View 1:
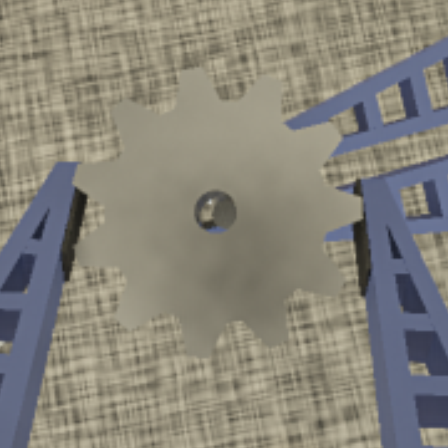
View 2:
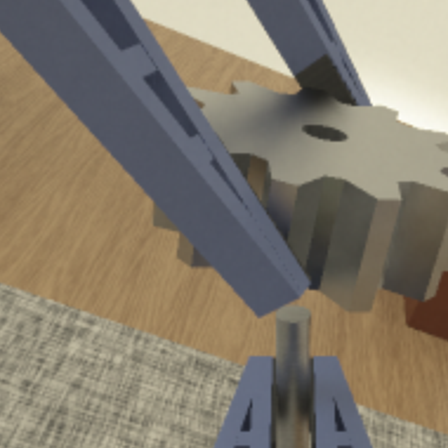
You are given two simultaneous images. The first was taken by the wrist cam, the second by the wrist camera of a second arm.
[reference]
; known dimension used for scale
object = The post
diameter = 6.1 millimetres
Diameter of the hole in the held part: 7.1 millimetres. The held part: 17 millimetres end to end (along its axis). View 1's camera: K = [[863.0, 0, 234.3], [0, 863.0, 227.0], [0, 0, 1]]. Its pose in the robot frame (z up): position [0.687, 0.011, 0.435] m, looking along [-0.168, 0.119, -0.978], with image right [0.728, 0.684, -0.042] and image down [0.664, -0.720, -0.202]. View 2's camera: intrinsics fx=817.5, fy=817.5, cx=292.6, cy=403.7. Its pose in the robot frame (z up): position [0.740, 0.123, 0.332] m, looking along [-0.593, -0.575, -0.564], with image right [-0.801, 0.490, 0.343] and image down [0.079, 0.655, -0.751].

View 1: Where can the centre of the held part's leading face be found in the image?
[219, 216]
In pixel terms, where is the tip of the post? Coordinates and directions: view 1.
[227, 214]
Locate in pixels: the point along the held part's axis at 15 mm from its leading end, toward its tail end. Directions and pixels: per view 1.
[216, 212]
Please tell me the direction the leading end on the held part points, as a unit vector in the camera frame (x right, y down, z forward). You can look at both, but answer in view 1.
[0.02, 0.04, 1.00]
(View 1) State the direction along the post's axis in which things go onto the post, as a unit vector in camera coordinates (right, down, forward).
[-0.03, -0.14, 0.99]
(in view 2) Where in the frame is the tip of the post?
[293, 313]
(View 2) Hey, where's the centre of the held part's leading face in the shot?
[303, 235]
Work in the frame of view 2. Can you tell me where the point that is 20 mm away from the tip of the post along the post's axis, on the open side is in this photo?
[293, 202]
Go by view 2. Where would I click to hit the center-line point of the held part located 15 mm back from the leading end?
[322, 145]
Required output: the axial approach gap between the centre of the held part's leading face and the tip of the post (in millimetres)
13.8 mm
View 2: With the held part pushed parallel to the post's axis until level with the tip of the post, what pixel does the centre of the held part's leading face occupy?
[302, 310]
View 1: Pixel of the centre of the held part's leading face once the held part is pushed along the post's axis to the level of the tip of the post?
[218, 208]
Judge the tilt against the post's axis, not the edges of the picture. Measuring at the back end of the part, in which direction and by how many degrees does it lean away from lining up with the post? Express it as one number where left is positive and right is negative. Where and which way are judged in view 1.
+3°
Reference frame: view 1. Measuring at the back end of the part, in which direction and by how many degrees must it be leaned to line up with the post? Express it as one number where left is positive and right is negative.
-3°
